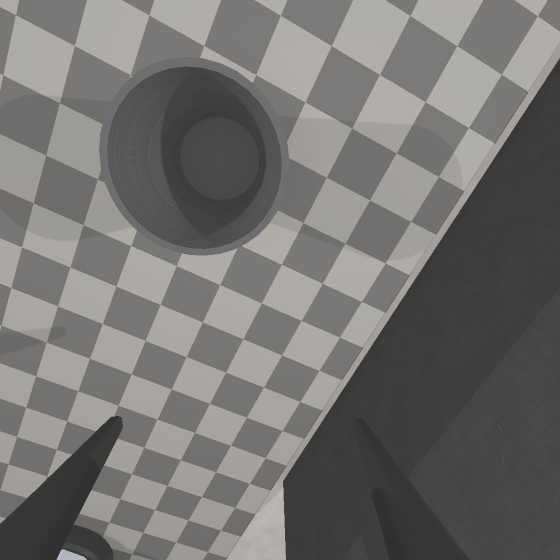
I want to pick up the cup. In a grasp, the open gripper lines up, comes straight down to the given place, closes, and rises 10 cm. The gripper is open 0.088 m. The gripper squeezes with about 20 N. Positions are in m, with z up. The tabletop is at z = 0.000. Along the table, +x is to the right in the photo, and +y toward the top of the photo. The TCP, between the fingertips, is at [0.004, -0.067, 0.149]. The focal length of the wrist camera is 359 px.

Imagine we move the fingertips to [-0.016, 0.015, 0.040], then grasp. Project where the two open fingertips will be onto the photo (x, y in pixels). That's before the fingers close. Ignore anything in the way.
[138, 177] and [288, 181]

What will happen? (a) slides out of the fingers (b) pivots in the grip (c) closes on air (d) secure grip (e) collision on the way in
d

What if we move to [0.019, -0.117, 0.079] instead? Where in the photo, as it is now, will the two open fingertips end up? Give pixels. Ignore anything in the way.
[203, 404] and [346, 406]

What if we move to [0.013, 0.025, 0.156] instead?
[95, 170] and [411, 179]

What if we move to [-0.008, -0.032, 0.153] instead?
[64, 348] and [325, 352]

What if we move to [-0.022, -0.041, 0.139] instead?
[52, 348] and [283, 351]
